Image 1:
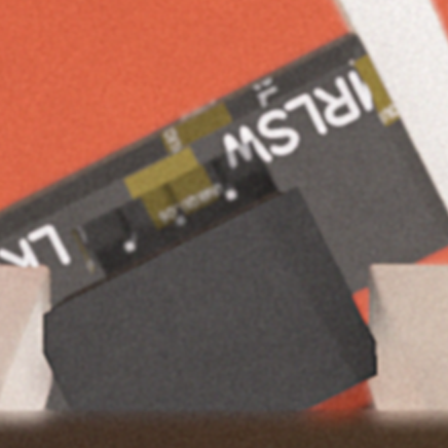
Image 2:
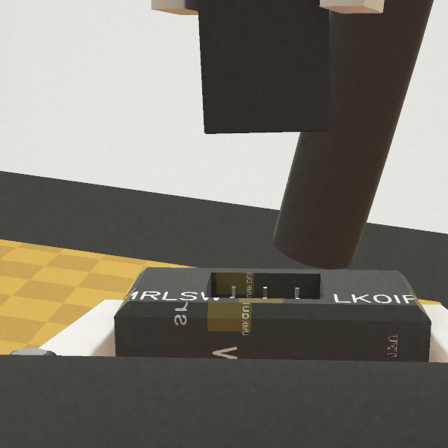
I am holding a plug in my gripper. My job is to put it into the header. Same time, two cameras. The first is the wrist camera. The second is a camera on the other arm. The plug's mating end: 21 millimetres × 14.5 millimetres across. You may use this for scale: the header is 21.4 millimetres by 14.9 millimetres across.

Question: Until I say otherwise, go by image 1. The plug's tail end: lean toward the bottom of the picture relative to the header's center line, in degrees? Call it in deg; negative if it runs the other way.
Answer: -5.4
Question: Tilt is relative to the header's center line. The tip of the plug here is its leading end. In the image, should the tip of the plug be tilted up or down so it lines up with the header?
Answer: up
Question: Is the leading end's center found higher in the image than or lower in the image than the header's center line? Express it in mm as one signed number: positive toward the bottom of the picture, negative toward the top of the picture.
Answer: +2.1
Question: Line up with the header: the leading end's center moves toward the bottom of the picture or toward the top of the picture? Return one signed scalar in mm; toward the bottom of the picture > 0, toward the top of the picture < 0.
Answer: -2.1
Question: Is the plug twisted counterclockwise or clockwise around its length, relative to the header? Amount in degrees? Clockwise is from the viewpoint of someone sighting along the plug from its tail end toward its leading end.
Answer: Clockwise, 0.3°
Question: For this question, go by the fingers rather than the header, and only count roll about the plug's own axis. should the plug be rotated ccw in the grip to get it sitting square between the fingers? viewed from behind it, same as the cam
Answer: no
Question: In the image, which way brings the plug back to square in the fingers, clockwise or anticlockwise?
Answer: clockwise
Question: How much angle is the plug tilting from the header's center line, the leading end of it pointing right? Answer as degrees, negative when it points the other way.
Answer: +0.9
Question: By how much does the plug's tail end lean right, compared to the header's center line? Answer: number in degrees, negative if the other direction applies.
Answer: -0.9
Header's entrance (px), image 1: x=193, y=247
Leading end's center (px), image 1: x=207, y=316
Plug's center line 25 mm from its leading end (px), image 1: x=207, y=342
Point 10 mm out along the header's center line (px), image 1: x=194, y=261
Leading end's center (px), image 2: x=266, y=124
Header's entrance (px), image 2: x=265, y=285
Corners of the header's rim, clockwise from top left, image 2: x=211, y=272, x=320, y=273, x=325, y=299, x=203, y=297
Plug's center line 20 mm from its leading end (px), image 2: x=264, y=8
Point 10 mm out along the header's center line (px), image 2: x=265, y=232
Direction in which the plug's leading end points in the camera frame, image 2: [0.03, 0.95, 0.32]
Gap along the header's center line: 29.3 mm
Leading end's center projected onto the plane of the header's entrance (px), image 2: x=265, y=281
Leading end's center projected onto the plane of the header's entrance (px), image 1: x=203, y=267
